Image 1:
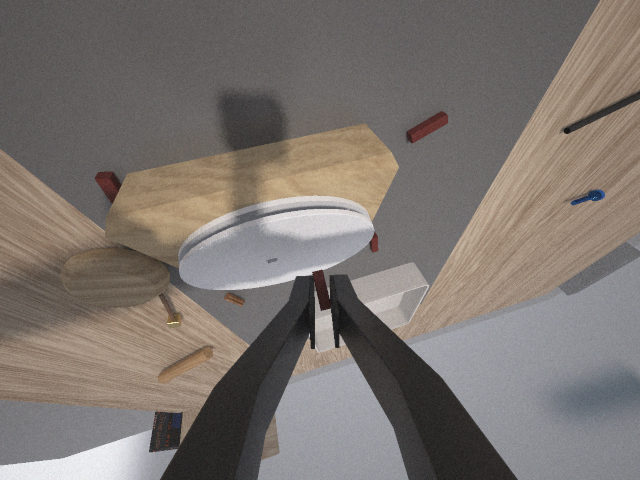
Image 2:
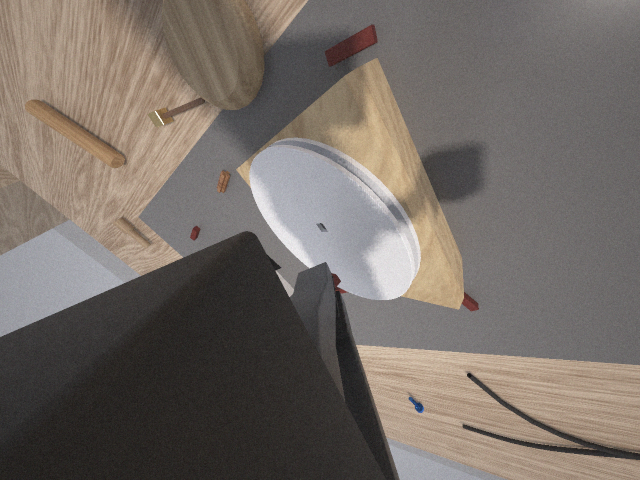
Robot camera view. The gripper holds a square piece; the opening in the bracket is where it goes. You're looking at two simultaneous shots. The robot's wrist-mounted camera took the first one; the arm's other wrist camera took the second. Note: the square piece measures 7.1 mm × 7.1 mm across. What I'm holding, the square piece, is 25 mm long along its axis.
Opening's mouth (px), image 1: (272, 260)
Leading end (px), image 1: (317, 271)
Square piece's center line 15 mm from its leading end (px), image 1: (322, 293)
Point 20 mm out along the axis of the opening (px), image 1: (278, 287)
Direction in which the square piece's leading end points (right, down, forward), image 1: [-0.23, -0.93, 0.29]
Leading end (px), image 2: (335, 277)
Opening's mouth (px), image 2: (321, 227)
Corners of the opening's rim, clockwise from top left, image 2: (315, 223), (322, 223), (328, 232), (321, 232)
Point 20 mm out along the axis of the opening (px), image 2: (303, 247)
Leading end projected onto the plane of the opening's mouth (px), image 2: (350, 258)
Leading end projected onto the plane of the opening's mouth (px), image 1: (310, 246)
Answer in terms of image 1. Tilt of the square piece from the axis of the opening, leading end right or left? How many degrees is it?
2° right
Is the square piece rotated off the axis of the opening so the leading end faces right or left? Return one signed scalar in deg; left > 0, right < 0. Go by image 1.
-2
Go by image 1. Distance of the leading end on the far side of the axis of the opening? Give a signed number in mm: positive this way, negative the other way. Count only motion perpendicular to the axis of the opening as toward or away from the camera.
-9.5
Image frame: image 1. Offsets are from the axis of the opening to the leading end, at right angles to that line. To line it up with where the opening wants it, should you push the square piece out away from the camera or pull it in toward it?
Push out
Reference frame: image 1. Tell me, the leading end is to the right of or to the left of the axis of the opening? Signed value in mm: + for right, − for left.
28.4
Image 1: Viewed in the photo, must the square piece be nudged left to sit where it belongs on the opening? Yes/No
Yes
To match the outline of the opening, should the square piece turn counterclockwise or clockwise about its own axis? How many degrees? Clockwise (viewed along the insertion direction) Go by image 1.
Hard to tell from this view: probably between 29° clockwise and 9° counterclockwise. I'd look again from closer, or from another side.
